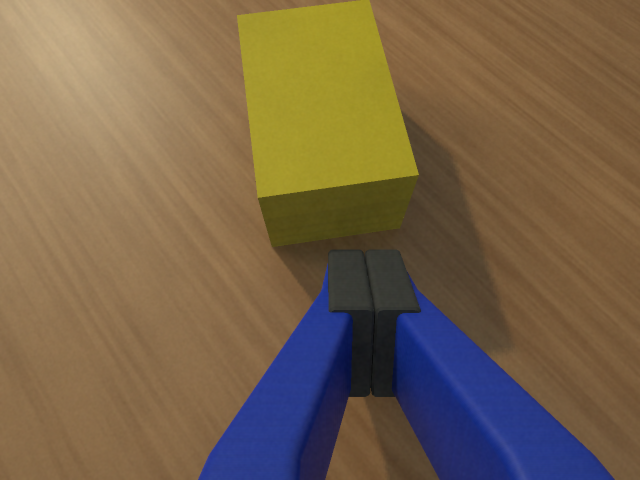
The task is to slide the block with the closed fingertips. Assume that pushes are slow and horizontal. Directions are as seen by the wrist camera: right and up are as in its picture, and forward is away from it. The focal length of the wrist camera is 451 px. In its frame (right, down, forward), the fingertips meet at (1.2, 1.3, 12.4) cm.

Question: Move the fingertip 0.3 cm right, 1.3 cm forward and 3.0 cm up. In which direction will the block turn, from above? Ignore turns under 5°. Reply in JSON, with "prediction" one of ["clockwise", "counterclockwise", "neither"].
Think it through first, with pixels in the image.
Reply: The push goes from (362, 288) to (370, 183).
In the image, it goes mostly up.
The center of mass is at (320, 124). Projected to the push's height, it's at (320, 131).
The push's line passes right of the center of mass.
Pushing up, right of the center of mass, turns it counterclockwise.
Answer: {"prediction": "counterclockwise"}

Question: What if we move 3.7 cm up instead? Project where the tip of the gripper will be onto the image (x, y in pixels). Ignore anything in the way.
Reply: (362, 151)
